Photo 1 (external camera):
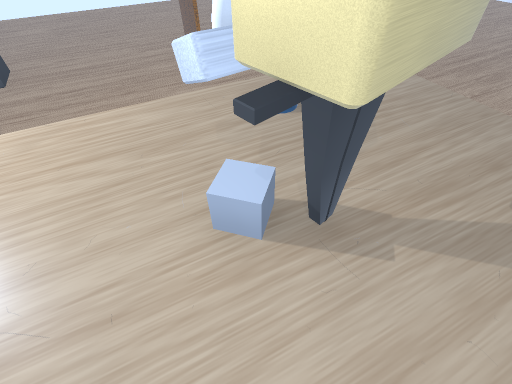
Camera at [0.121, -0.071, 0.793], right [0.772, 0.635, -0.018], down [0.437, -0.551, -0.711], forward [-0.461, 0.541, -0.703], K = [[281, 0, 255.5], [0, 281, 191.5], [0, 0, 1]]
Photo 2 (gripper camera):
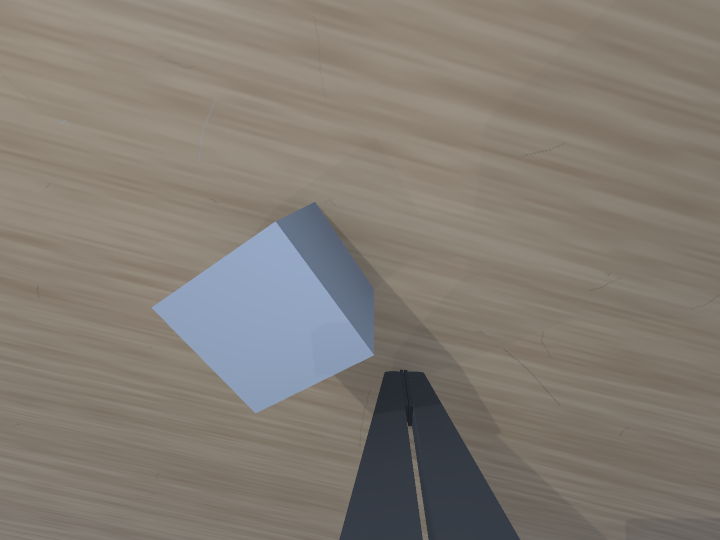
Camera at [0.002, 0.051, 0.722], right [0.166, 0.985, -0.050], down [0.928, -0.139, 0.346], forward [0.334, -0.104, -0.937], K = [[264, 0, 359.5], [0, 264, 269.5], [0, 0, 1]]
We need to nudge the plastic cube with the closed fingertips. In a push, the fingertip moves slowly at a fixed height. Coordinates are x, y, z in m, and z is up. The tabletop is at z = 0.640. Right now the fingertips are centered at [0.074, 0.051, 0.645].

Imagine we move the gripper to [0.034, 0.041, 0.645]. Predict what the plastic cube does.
It slides, and turns counterclockwise by about 20° (seen from above).

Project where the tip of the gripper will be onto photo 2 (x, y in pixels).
[357, 282]

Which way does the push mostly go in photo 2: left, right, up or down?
up

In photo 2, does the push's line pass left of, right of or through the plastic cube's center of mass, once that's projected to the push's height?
Right of it

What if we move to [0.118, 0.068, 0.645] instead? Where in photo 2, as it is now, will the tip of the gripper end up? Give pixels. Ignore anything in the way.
[455, 458]

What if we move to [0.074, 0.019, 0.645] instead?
[318, 387]

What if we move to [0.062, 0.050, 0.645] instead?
[397, 351]
